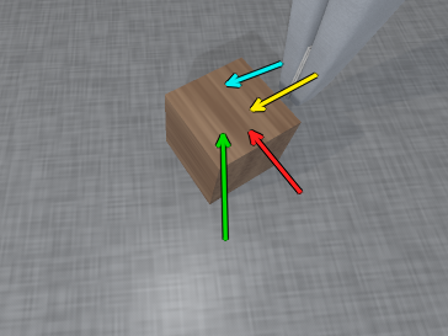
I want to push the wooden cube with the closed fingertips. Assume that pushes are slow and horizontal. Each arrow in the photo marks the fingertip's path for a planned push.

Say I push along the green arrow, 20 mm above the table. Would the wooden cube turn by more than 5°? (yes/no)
yes
